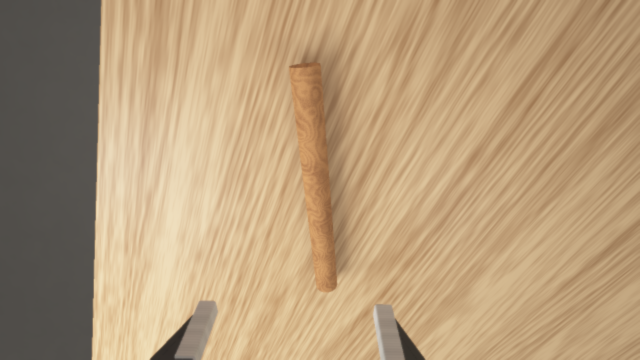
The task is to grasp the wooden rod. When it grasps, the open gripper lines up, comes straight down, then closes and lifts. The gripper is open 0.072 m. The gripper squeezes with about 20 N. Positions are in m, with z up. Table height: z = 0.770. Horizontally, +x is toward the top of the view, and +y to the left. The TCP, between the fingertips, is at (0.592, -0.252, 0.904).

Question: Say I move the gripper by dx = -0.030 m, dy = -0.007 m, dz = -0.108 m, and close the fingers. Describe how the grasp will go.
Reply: The fingers miss it, and close on air.

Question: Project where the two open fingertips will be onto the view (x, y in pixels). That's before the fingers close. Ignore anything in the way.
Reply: (273, 218) and (360, 220)
